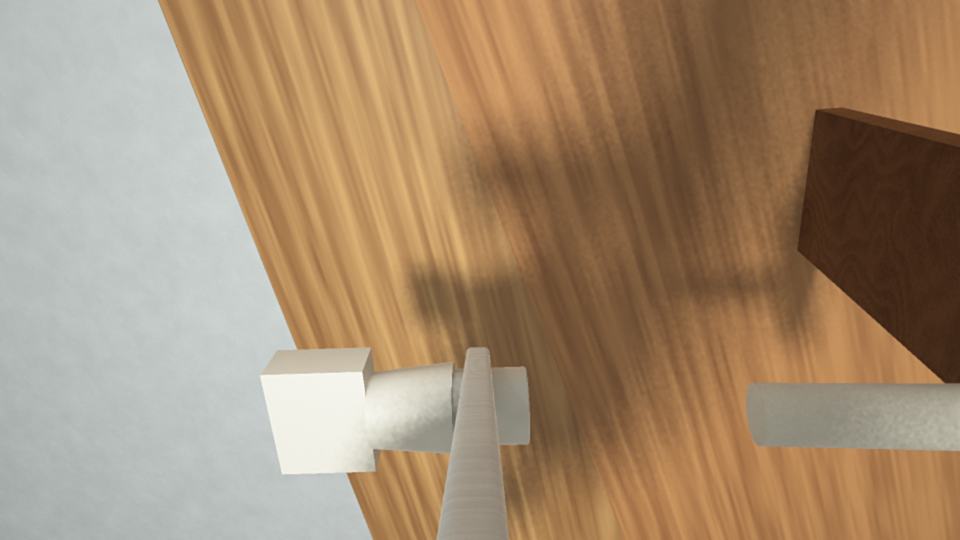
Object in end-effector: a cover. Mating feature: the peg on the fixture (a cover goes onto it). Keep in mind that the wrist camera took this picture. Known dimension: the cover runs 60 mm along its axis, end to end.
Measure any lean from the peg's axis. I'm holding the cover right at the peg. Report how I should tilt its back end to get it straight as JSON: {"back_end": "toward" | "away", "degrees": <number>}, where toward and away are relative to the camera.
{"back_end": "away", "degrees": 9}
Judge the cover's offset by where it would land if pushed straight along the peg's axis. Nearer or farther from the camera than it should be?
farther
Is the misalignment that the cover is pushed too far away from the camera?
Yes
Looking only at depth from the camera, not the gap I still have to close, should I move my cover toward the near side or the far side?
Toward the near side.
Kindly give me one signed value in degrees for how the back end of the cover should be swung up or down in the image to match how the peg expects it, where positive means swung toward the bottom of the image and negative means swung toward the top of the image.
-2°
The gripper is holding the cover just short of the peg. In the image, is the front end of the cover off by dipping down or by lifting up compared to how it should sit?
up
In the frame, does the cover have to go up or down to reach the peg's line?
It has to go down in the frame.
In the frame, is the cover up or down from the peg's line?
It's up from the line in the frame.
